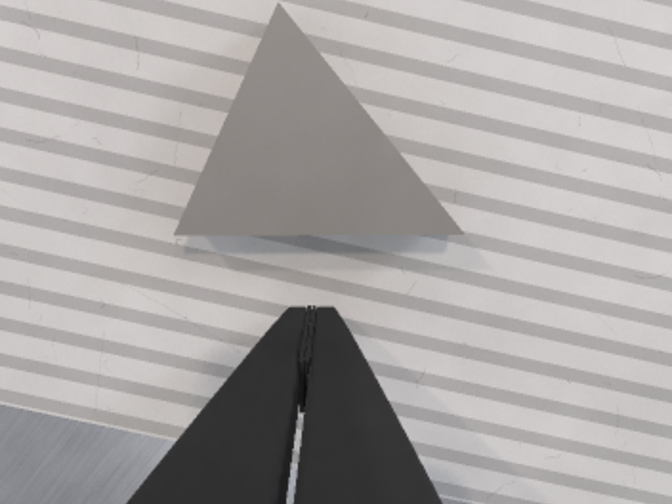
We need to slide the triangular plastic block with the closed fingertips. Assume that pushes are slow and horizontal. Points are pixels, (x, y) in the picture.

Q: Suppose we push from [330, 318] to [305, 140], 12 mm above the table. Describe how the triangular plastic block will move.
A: It slides along with almost no turn.

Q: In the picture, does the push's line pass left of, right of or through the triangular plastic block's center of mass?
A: Through it

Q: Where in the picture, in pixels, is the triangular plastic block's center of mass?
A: [308, 155]

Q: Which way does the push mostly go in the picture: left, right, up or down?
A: up
